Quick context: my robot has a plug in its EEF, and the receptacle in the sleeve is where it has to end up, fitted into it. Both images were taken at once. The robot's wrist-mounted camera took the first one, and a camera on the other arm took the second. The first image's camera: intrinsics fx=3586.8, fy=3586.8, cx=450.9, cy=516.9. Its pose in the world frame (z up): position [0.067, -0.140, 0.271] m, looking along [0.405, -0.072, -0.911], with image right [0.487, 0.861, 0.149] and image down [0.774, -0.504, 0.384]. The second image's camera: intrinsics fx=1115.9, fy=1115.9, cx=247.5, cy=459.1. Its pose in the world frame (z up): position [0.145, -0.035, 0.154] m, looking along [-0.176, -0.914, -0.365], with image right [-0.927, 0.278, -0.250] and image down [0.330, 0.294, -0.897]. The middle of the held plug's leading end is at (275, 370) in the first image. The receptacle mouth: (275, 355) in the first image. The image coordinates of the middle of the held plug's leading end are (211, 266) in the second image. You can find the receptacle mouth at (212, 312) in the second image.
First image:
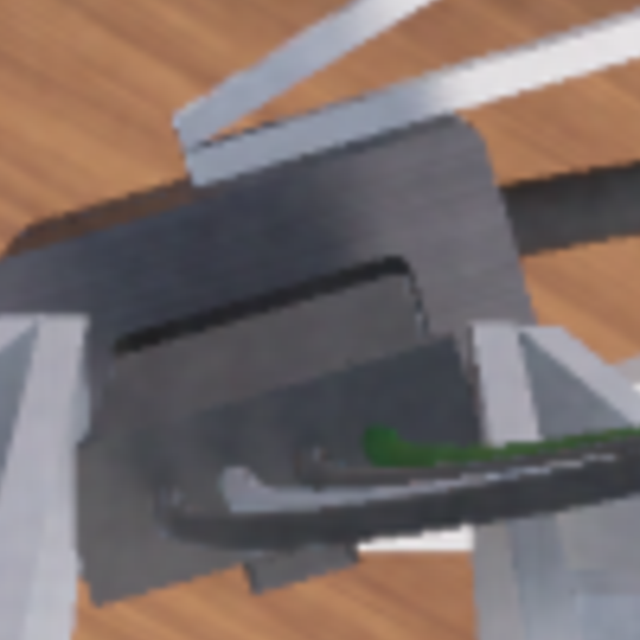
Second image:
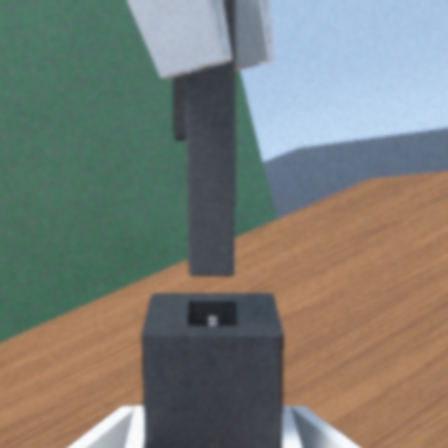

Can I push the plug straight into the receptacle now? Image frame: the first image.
Yes. It's lined up and straight, so guide it straight in.

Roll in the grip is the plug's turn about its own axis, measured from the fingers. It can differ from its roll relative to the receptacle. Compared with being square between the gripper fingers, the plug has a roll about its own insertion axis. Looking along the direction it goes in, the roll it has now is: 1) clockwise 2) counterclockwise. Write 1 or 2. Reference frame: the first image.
2

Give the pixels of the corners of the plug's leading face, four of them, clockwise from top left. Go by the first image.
(110, 358), (406, 270), (439, 383), (145, 470)

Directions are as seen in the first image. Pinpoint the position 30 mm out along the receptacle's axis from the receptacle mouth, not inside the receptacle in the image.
(276, 450)

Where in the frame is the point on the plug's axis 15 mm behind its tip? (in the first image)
(274, 416)

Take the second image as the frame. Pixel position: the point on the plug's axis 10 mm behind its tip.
(210, 173)

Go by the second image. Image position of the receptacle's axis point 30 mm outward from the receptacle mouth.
(210, 24)

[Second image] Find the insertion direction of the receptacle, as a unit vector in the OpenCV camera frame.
[0.00, 0.94, 0.34]

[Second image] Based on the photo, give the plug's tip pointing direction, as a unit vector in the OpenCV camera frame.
[0.00, 0.94, 0.34]

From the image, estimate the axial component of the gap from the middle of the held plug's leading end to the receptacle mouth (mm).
5.1

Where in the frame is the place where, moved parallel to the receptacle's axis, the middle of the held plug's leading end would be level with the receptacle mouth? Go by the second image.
(211, 312)

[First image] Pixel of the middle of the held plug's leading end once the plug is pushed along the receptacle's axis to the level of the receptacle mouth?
(275, 357)
